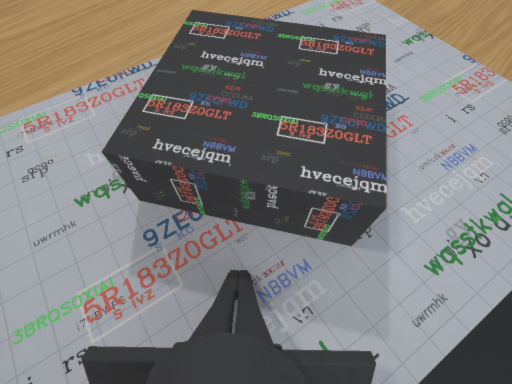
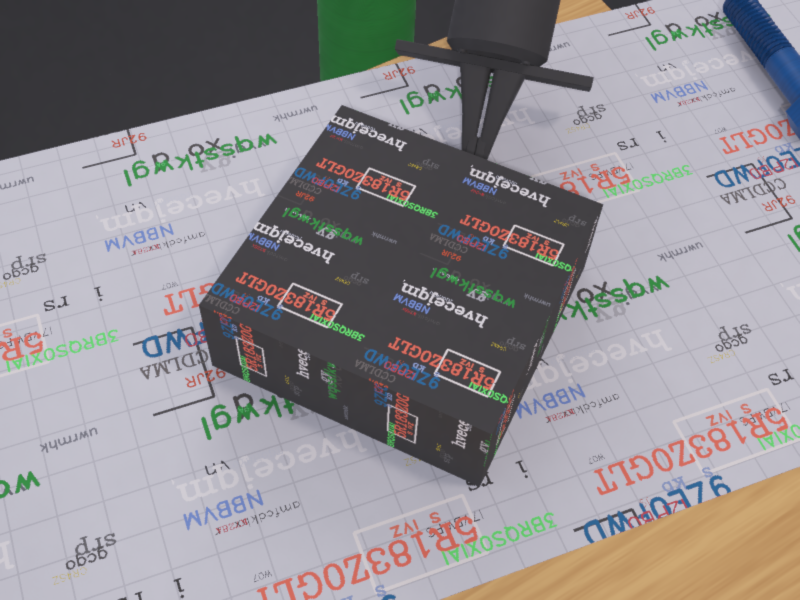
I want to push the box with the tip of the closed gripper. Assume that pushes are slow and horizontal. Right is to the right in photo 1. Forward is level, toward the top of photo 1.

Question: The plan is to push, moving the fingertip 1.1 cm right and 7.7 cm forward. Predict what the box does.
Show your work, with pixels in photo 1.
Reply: The push goes from (239, 274) to (258, 164).
In photo 1, it goes mostly up.
The center of mass is at (264, 116). Projected to the push's height, it's at (263, 138).
The push's line passes through the center of mass.
Pushing up, through the center of mass, slides it with almost no turn.
Answer: It slides along with almost no turn.

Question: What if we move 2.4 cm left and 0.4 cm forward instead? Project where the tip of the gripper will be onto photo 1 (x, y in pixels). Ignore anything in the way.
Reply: (196, 266)
